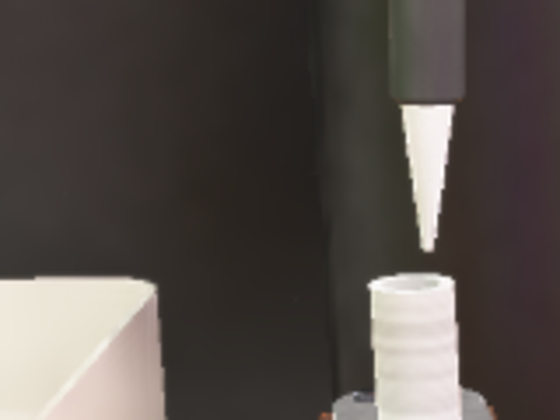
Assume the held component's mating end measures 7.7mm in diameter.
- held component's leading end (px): (428, 249)
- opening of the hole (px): (411, 283)
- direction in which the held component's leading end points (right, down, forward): [0.04, 0.99, 0.14]
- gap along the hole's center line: 6 mm
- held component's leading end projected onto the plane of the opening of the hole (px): (430, 285)
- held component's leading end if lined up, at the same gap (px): (409, 247)
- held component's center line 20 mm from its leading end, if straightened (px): (420, 117)

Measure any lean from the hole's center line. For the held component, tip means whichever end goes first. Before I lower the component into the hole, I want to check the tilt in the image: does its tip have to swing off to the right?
Yes

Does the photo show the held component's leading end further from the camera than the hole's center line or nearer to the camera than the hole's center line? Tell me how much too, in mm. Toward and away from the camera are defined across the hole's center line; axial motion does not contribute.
Unclear from this view: probably between 3 mm nearer and 7 mm further. I'd look again from closer, or from another side.

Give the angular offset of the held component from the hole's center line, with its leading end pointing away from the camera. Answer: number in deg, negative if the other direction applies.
-1.7
